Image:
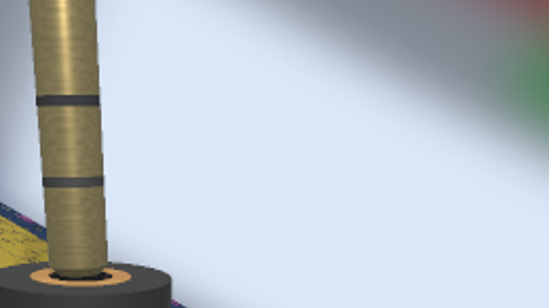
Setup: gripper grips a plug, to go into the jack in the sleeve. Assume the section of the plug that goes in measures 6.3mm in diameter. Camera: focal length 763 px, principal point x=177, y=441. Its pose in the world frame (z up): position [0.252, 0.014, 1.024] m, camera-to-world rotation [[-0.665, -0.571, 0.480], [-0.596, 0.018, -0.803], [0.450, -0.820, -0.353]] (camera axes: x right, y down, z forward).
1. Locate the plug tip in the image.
x=79, y=273
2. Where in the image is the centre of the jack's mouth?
x=80, y=276
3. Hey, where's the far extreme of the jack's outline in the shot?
x=80, y=270
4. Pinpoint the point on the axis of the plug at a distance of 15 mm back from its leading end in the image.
x=69, y=123
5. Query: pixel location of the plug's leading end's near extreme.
x=79, y=277
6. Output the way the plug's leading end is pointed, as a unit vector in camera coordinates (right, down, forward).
[0.01, 0.93, 0.38]
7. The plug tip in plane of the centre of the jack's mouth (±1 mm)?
yes
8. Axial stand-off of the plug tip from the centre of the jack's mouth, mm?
0.3 mm
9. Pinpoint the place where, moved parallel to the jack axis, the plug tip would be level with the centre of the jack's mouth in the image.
x=79, y=275
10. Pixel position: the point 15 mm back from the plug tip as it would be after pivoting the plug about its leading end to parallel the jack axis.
x=76, y=123
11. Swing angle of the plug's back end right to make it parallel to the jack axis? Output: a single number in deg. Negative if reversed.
2
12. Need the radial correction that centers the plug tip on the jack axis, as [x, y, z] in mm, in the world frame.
[-0.2, 0.0, 0.1]
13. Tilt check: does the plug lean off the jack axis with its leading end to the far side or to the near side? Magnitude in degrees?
1° to the near side
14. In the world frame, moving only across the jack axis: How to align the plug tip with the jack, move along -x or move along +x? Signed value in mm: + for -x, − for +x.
0.2
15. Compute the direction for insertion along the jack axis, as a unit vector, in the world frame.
[-0.32, -0.27, -0.91]
